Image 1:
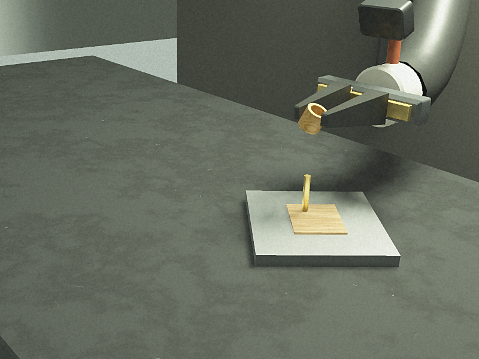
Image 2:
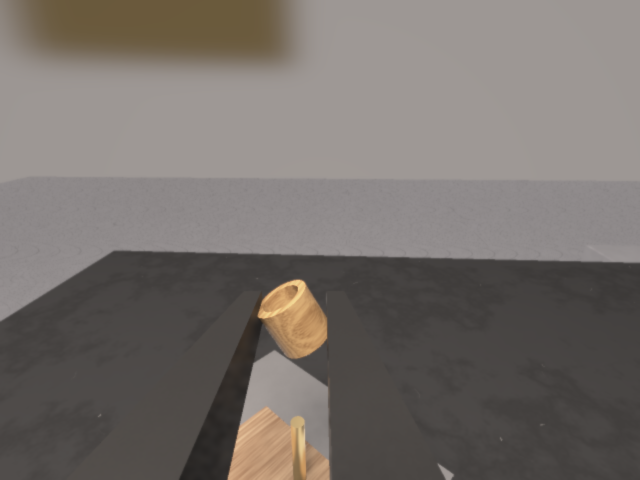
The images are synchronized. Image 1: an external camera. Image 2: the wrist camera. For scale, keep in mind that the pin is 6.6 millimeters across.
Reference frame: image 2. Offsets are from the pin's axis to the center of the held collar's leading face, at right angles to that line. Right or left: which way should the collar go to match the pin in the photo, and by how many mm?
Left, 5.5 mm
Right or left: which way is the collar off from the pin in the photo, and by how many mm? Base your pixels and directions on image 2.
Right, 5.5 mm
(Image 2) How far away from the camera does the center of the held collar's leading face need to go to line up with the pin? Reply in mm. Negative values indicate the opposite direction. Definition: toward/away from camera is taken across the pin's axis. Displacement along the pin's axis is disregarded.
2.8
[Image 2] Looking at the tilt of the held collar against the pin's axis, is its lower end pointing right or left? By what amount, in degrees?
Right, 28°
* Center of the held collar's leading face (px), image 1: (308, 126)
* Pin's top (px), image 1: (307, 175)
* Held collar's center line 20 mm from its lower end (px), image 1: (317, 111)
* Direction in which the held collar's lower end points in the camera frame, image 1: [-0.37, 0.68, 0.63]
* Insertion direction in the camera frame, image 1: [-0.04, 0.92, 0.38]
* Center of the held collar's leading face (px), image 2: (307, 337)
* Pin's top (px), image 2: (297, 422)
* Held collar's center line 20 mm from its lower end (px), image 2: (282, 301)
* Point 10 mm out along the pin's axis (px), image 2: (296, 406)
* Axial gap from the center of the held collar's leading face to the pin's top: 49.9 mm
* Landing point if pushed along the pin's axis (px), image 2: (309, 426)
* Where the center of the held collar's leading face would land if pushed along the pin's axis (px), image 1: (304, 173)
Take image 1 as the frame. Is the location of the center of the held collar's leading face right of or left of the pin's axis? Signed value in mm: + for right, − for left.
-3.2
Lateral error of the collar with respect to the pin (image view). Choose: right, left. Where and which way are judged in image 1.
Left
